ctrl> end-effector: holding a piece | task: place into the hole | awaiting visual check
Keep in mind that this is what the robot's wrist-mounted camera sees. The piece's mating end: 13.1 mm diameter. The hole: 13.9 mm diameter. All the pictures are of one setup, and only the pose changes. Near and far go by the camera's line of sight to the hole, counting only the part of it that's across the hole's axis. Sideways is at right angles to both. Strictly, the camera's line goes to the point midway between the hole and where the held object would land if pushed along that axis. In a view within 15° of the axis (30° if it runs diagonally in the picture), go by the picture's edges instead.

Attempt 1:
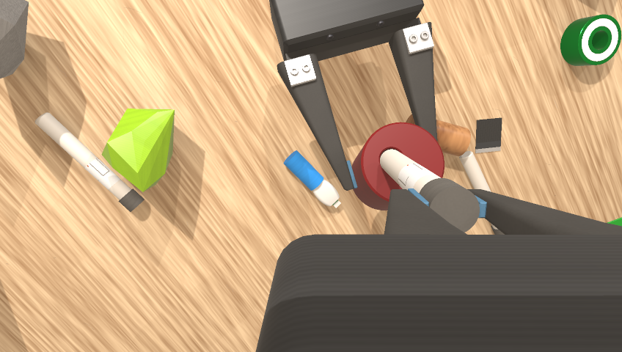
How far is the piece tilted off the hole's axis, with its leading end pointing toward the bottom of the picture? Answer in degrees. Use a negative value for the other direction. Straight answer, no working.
-20
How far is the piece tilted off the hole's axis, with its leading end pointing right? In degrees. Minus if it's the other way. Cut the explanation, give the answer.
+1
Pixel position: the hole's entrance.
(391, 159)

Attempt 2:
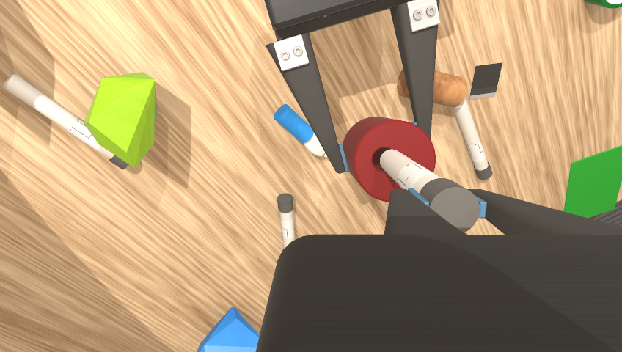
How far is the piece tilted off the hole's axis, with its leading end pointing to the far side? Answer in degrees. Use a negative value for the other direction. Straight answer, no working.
+3
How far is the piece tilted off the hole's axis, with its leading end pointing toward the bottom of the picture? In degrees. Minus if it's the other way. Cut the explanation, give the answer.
-2
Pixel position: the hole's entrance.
(384, 159)

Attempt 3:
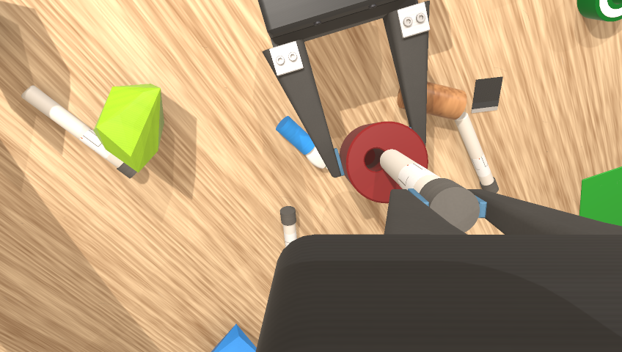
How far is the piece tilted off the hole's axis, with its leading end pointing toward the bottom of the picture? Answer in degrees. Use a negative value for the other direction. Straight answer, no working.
-5
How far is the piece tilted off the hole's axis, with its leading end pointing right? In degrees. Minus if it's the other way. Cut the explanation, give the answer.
+1
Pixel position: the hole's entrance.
(376, 160)
